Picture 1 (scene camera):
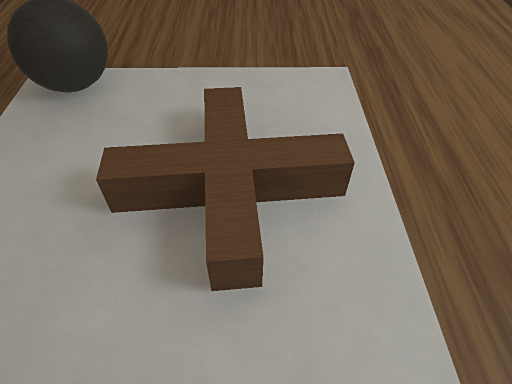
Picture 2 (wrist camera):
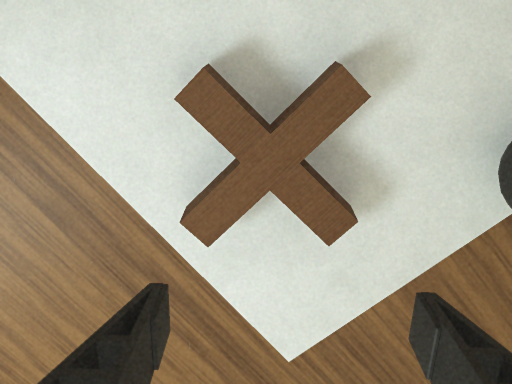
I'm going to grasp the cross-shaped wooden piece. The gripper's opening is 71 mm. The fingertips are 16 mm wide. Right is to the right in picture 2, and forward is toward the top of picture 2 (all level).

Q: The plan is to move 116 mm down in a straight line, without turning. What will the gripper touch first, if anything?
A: Nothing
